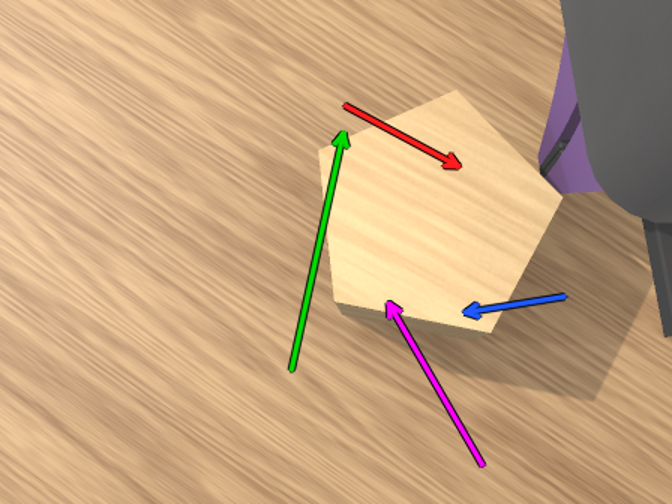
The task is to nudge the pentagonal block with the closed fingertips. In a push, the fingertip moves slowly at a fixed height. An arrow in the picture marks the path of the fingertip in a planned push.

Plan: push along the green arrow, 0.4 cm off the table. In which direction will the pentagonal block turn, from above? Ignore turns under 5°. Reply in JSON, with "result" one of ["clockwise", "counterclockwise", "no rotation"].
{"result": "clockwise"}

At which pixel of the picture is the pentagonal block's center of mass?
[427, 227]

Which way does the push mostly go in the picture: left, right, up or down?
up

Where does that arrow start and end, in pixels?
From [291, 369] to [343, 133]
